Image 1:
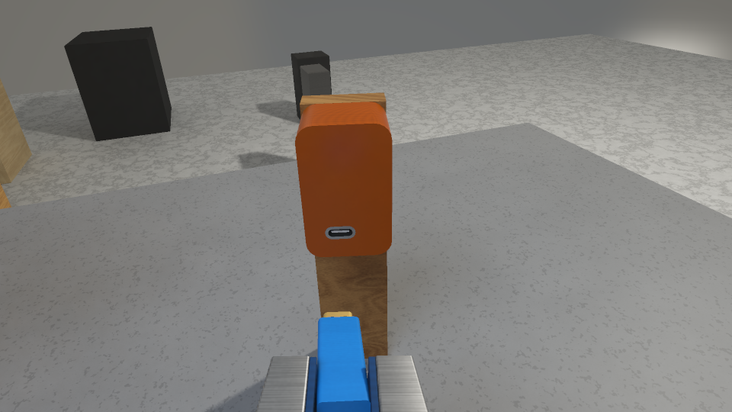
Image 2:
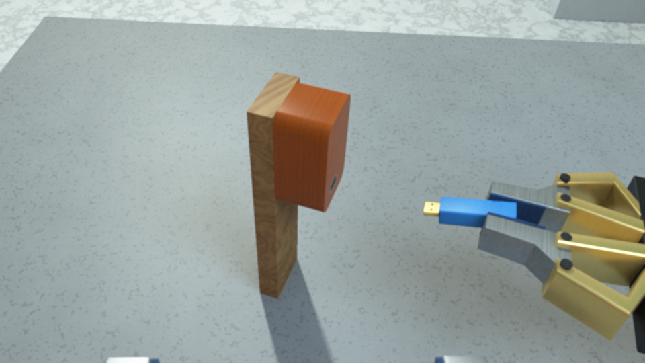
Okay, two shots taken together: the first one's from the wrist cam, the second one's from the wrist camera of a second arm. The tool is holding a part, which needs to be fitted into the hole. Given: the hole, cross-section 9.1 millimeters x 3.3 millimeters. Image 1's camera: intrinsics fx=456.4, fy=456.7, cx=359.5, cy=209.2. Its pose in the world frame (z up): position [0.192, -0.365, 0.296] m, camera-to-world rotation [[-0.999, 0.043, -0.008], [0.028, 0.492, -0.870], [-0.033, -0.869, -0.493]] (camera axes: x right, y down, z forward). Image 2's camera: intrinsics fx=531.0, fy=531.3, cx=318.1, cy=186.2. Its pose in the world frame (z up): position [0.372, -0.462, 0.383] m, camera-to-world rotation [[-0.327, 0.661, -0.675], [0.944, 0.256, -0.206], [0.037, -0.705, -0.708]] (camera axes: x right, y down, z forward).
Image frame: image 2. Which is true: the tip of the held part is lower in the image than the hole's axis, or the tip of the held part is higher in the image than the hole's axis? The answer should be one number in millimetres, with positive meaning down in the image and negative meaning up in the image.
0.2
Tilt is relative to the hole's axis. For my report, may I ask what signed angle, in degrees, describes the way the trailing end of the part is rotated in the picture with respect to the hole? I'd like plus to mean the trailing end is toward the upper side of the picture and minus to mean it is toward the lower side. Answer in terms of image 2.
+10°
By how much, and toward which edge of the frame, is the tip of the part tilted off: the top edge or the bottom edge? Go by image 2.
10° toward the bottom edge
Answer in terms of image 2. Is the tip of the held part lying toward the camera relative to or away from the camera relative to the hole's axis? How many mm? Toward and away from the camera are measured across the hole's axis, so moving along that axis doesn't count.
toward, 0.2 mm
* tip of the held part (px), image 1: (337, 315)
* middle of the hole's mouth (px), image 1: (340, 232)
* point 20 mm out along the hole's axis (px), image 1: (339, 264)
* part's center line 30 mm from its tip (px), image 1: (342, 386)
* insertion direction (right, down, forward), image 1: [-0.03, -0.49, 0.87]
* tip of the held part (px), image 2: (424, 208)
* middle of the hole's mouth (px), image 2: (333, 183)
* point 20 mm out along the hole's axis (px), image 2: (373, 194)
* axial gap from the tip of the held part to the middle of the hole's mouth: 44.1 mm
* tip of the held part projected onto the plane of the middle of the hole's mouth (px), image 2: (333, 183)
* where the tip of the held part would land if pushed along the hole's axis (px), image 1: (339, 232)
